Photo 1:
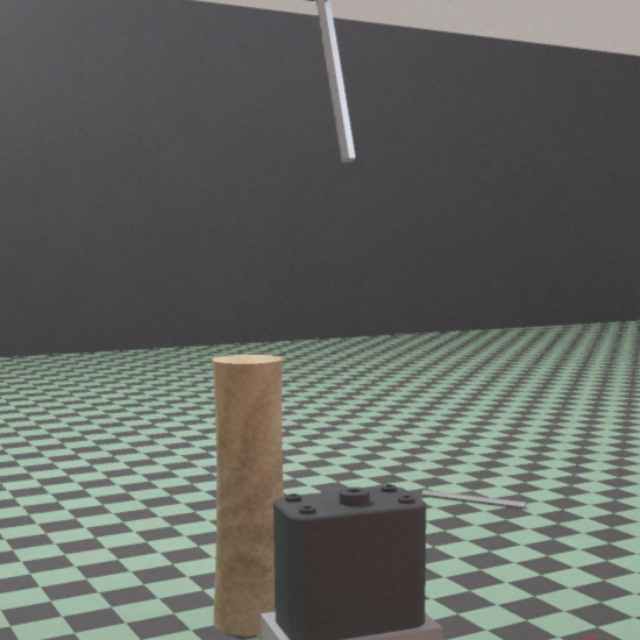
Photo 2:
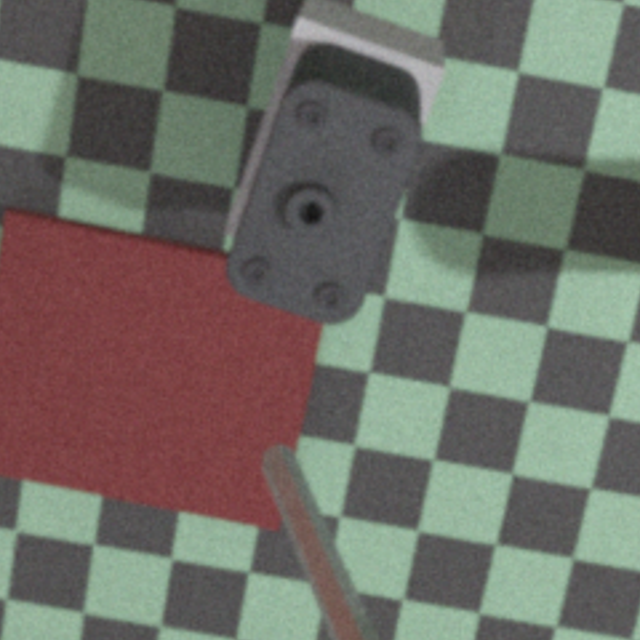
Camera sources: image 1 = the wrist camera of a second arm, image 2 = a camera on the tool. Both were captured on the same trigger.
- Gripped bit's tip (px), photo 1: (348, 160)
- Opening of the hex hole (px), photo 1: (354, 490)
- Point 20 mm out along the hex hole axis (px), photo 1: (354, 417)
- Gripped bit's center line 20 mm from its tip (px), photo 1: (336, 85)
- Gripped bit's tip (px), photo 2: (277, 458)
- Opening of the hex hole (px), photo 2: (310, 213)
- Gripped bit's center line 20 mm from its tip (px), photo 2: (320, 559)
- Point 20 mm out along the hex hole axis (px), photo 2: (301, 252)
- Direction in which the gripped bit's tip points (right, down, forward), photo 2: [-0.26, -0.29, 0.92]
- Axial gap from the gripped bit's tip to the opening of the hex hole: 8.68 cm
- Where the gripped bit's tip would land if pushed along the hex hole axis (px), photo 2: (324, 214)
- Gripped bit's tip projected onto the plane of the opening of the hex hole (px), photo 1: (349, 488)
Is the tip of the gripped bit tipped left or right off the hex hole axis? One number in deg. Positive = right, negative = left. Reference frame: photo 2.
-16
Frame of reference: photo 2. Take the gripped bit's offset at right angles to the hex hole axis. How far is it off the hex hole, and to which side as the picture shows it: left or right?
2.2 mm to the right
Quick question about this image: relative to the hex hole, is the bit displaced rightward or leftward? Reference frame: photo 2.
It's displaced rightward.
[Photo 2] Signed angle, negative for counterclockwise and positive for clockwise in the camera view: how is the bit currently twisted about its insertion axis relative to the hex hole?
-20°
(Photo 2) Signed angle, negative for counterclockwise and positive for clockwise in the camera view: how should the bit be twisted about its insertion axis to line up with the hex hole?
20°
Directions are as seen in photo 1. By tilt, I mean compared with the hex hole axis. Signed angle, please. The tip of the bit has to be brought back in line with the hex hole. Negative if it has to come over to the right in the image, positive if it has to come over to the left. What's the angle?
9°
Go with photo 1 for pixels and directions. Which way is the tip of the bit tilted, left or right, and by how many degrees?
Right, 9 degrees
